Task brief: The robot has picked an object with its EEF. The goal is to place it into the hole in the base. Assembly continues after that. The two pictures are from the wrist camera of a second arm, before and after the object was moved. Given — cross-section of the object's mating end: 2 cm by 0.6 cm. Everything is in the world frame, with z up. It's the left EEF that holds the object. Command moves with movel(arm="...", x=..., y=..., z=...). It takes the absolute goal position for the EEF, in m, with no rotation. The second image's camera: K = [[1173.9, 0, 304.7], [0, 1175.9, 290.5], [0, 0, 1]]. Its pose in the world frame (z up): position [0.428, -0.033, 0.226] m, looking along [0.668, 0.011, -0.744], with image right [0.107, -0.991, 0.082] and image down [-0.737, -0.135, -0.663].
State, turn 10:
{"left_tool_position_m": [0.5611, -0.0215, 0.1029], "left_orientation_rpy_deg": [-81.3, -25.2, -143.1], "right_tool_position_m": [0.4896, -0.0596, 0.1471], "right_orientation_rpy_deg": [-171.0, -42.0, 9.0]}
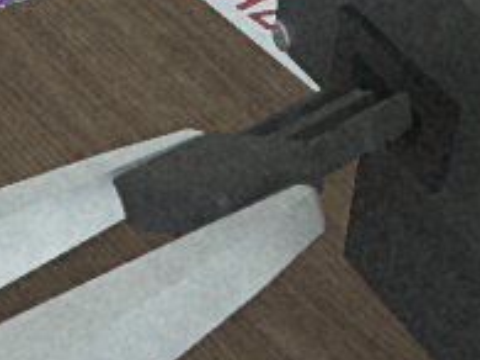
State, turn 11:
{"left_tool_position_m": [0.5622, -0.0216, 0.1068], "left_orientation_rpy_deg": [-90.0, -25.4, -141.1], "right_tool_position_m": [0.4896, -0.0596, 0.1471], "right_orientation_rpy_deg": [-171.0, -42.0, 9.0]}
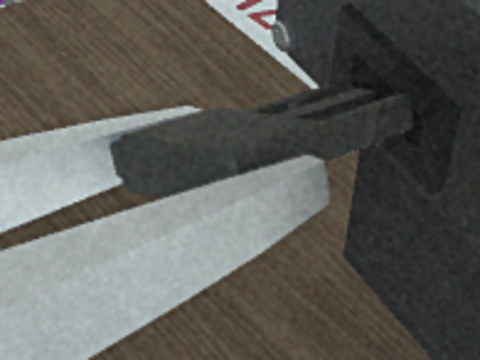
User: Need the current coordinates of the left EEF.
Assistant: [0.5622, -0.0216, 0.1068]
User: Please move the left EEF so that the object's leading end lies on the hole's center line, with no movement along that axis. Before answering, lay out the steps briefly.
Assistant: Now at [0.5622, -0.0216, 0.1068]
Move by [0.0010, 0.0008, -0.0013]
x: 0.5622 + 0.0010 = 0.5632
y: -0.0216 + 0.0008 = -0.0208
z: 0.1068 - 0.0013 = 0.1055
Answer: movel(arm="left", x=0.5632, y=-0.0208, z=0.1055)
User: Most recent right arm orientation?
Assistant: [-171.0, -42.0, 9.0]
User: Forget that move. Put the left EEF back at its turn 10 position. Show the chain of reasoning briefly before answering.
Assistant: Now at [0.5622, -0.0216, 0.1068]
Move by [-0.0011, 0.0001, -0.0039]
x: 0.5622 - 0.0011 = 0.5611
y: -0.0216 + 0.0001 = -0.0215
z: 0.1068 - 0.0039 = 0.1029
Answer: movel(arm="left", x=0.5611, y=-0.0215, z=0.1029)
